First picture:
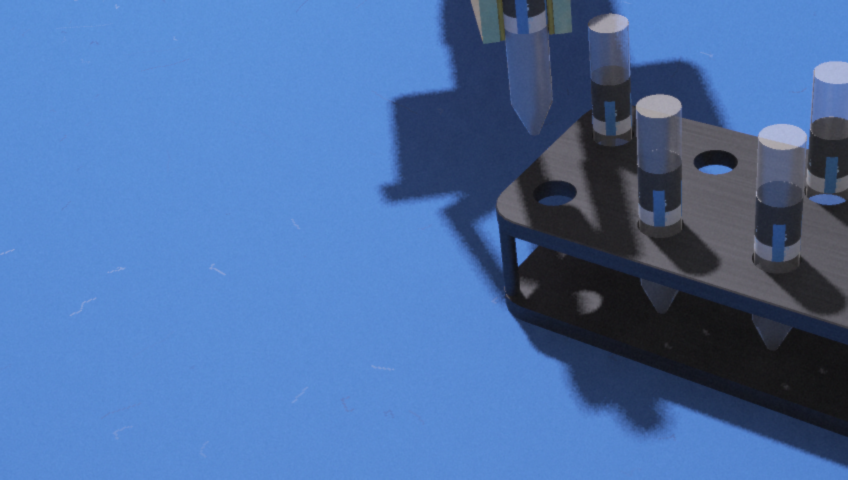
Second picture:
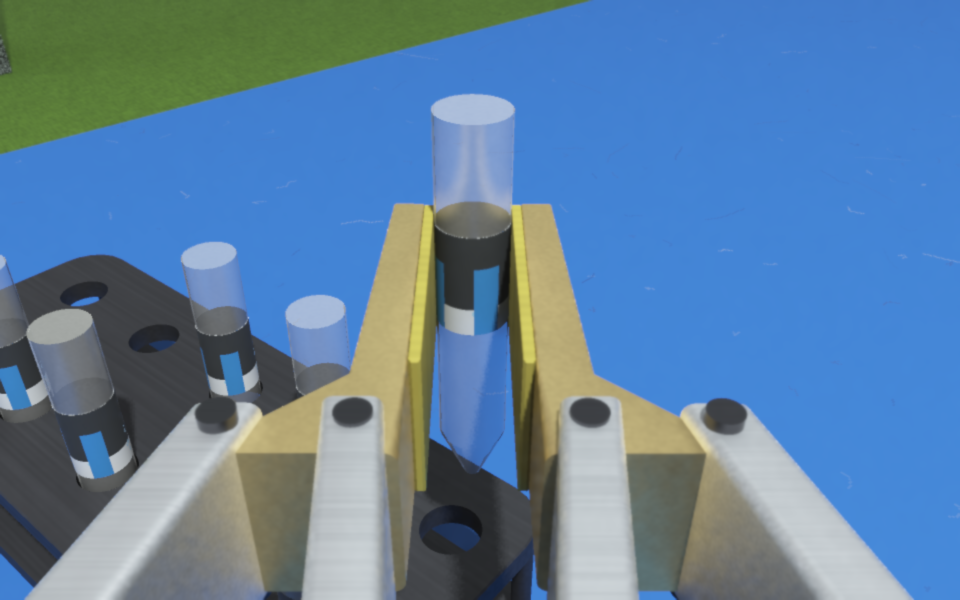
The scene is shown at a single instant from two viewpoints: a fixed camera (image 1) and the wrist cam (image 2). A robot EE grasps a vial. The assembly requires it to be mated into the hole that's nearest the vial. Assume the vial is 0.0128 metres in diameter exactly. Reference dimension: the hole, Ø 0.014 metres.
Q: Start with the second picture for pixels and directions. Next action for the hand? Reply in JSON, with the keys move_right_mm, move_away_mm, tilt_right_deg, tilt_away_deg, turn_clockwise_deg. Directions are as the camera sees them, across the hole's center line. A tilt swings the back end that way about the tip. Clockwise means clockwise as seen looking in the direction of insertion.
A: {"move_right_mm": -4.7, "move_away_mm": 3.0, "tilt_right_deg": 0, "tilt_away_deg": 0, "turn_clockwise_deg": 0}
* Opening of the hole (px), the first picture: (554, 192)
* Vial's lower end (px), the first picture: (534, 132)
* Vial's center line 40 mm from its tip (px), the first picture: (525, 17)
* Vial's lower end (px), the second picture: (472, 468)
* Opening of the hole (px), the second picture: (450, 529)
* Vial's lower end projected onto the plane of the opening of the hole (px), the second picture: (472, 539)
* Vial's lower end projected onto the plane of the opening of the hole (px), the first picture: (538, 189)
